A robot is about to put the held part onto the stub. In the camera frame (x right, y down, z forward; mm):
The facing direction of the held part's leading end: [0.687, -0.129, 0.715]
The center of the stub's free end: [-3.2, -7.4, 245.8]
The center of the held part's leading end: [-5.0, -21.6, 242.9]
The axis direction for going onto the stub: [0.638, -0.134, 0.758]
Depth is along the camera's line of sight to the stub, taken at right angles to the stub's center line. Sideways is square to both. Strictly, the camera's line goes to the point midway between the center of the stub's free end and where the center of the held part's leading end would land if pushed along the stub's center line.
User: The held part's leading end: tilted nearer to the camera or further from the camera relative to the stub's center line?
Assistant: Nearer

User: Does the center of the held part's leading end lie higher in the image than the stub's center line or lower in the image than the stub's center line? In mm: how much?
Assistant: Higher, 14.4 mm

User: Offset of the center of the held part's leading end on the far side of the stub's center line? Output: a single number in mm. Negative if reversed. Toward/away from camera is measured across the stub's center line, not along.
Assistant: -1.4

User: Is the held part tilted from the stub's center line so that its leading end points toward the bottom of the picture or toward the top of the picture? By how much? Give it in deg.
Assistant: 0°
